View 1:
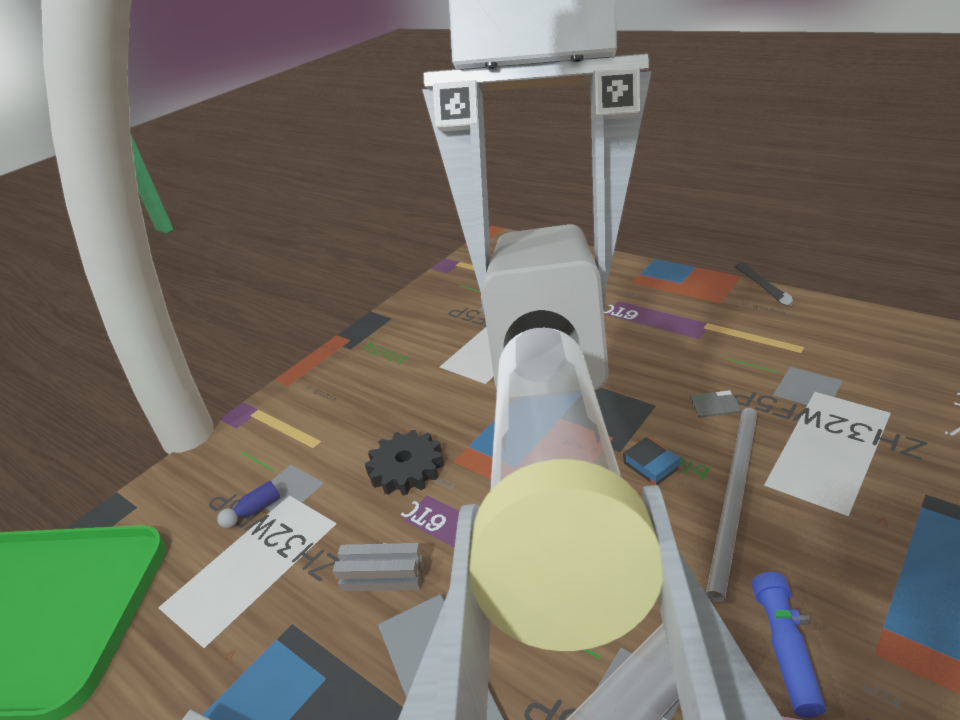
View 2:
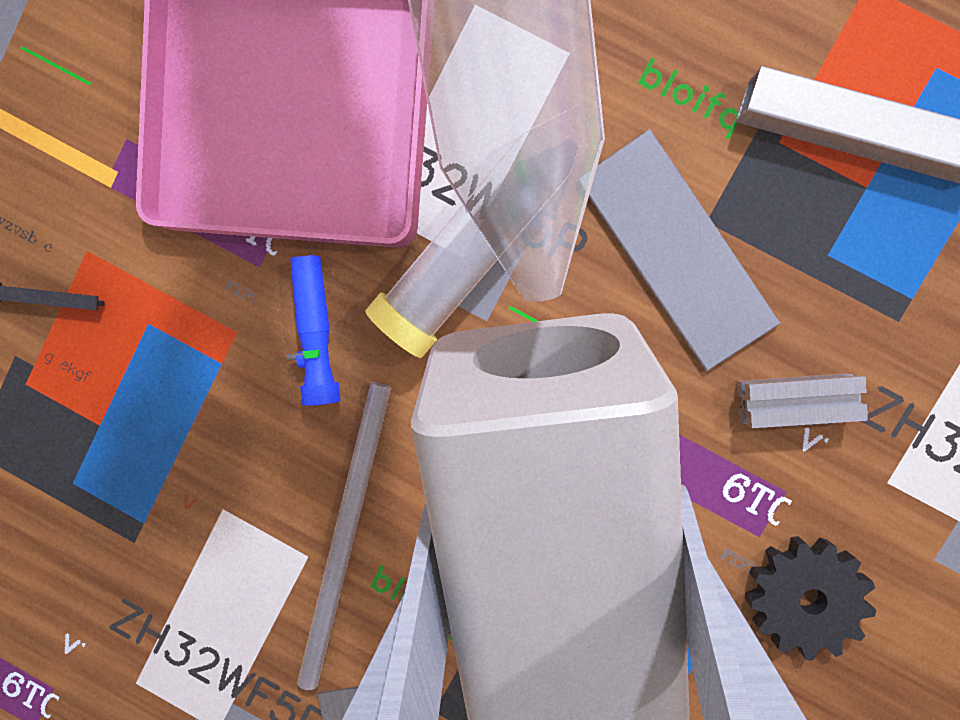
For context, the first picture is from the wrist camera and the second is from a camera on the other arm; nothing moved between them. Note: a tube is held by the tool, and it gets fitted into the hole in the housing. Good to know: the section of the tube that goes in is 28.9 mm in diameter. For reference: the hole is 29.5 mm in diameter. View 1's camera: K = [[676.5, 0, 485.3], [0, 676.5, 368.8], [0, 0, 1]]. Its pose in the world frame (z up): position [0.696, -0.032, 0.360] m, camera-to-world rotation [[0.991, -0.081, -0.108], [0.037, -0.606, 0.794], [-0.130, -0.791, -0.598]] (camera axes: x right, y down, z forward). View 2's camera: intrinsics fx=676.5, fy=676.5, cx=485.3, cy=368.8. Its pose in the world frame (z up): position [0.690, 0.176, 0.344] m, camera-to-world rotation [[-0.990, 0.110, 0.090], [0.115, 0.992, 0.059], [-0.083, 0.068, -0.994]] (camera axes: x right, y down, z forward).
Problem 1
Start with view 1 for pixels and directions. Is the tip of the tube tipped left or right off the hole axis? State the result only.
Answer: left
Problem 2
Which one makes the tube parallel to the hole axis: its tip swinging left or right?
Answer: right
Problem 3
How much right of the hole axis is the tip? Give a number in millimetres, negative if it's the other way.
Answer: -1
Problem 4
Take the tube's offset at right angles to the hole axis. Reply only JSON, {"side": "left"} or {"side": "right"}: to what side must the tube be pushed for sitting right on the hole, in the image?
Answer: {"side": "right"}
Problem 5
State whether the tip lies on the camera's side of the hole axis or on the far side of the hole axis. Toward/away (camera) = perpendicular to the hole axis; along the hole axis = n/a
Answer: camera's side
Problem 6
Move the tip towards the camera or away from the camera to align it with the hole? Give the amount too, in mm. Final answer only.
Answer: 5 mm away
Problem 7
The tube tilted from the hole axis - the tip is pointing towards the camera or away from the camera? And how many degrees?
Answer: 0.2° away
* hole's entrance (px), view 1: (541, 346)
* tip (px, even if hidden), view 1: (539, 345)
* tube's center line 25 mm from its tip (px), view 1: (541, 368)
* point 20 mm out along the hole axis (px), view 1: (541, 364)
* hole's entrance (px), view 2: (545, 349)
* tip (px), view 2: (542, 295)
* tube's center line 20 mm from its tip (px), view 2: (526, 187)
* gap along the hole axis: 12 mm
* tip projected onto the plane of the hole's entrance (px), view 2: (548, 357)
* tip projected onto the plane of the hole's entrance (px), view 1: (539, 335)
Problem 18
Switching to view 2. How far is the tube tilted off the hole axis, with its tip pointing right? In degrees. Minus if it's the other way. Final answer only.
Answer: 2.1
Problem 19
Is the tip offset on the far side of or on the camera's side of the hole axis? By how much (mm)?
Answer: 5 mm to the camera's side
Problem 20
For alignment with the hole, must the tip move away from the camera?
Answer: yes
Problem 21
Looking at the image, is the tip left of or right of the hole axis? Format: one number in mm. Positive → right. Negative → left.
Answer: 1
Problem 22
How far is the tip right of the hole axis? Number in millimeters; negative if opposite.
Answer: 1
